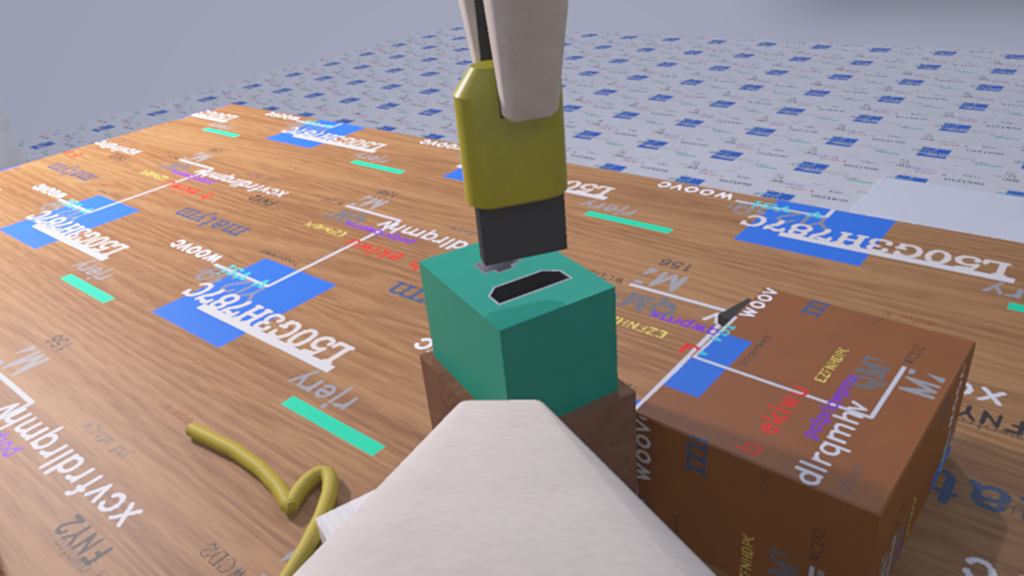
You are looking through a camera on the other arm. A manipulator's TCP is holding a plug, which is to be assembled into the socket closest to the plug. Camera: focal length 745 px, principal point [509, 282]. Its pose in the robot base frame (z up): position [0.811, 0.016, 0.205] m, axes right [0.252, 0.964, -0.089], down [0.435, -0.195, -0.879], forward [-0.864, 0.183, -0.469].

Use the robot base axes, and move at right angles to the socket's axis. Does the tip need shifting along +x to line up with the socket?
No

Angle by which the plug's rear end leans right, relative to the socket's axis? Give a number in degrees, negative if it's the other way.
0

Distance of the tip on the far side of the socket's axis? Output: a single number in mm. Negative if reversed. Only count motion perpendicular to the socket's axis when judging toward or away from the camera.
-5.5

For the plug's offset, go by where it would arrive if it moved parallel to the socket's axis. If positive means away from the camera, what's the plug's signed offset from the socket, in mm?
-5.5 mm

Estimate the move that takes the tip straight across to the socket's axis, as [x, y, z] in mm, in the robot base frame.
[-5.2, 1.9, 0.0]

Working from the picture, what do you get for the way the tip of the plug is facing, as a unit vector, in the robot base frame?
[0.00, 0.00, -1.00]

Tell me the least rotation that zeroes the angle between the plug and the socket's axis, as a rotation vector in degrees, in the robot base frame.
[0, 0, 0]

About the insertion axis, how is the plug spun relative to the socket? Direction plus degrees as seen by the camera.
CW 14°

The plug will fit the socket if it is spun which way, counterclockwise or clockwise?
counterclockwise

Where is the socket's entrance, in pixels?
[527, 284]

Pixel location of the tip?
[522, 251]

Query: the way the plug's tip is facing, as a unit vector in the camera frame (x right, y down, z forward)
[0.09, 0.88, 0.47]

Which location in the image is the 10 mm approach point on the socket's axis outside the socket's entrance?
[524, 253]

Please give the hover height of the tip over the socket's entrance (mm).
13.2 mm

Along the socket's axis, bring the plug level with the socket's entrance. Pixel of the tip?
[526, 294]

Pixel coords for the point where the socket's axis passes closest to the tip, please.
[523, 242]

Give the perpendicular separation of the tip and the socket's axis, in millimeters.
5.5 mm
